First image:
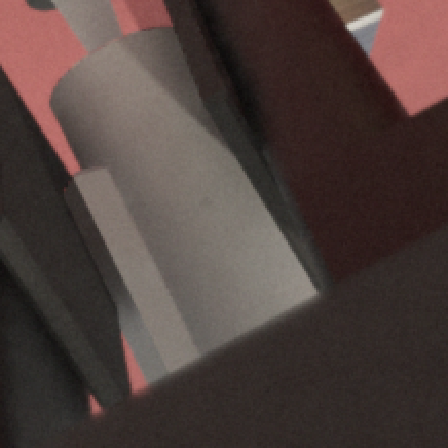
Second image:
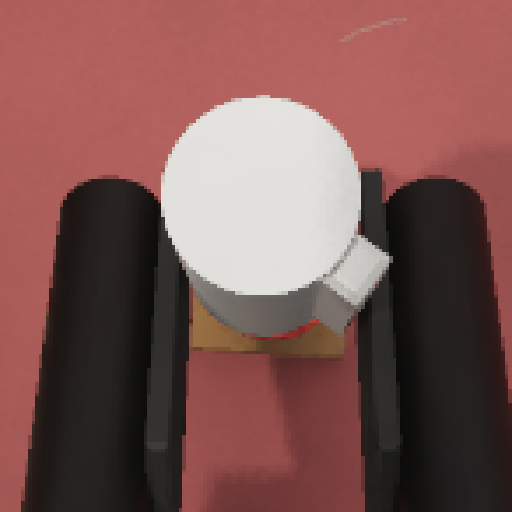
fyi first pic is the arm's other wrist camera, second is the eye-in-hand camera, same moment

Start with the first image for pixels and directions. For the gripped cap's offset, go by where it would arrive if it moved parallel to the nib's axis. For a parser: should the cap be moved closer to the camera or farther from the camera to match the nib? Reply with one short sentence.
It should be moved farther from the camera.
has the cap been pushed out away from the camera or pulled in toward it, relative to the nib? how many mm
pulled in toward the camera, 4.5 mm
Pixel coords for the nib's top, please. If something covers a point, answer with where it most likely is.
(114, 60)
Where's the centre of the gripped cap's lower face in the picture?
(119, 69)
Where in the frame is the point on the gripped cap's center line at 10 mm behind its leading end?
(185, 196)
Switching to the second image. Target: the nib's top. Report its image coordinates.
(271, 202)
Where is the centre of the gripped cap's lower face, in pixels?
(264, 260)
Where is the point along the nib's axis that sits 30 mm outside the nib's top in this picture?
(270, 132)
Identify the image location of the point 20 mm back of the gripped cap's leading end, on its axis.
(262, 226)
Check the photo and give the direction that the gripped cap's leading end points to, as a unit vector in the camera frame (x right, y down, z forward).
[0.00, 0.14, 0.99]
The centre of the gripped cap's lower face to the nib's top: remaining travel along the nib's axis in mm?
2.7 mm
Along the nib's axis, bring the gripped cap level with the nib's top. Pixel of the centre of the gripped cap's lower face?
(264, 264)
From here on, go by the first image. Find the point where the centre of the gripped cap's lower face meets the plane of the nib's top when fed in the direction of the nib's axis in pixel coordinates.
(102, 37)
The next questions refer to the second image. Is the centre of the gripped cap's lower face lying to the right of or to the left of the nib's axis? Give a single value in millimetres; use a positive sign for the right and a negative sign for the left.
-0.5
